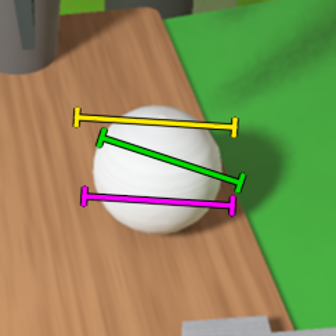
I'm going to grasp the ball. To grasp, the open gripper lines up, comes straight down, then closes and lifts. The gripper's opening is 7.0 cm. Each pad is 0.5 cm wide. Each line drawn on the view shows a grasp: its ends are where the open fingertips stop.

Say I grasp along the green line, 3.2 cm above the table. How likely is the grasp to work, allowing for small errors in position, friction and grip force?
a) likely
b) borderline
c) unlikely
a
